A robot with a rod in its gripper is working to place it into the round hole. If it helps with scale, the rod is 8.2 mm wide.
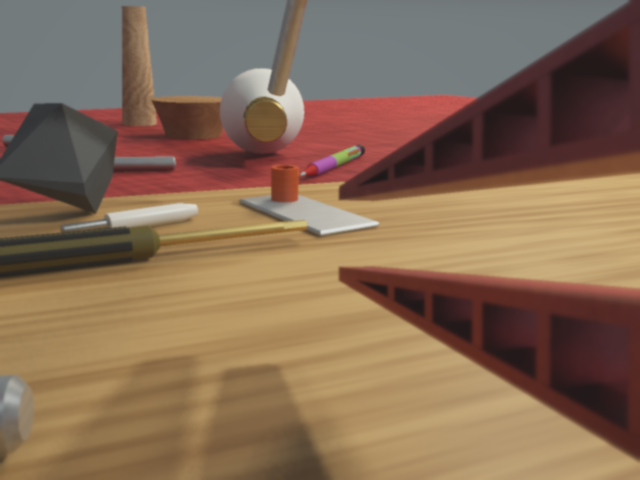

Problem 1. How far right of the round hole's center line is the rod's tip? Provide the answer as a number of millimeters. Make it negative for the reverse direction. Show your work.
Tip at (275, 93), round hole at (285, 167)
Gap along the axis ≈ 33.5 mm
Pushed straight in, it lands at (275, 168)
Its miss has a component of 9.8 px left
Scale that way ≈ 2.18 px/mm
Offset = 9.8 / 2.18 = 4.5 mm
Answer: -4.5
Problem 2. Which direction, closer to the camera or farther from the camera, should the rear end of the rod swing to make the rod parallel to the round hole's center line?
Farther
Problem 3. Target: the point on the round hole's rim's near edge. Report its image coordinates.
(285, 168)
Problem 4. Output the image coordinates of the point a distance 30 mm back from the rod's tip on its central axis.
(291, 26)
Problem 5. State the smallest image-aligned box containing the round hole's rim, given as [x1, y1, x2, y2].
[275, 165, 294, 168]
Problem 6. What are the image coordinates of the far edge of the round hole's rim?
(284, 165)
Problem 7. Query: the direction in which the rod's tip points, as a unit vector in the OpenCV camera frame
[-0.25, 0.84, 0.48]
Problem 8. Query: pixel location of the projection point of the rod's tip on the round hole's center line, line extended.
(285, 93)
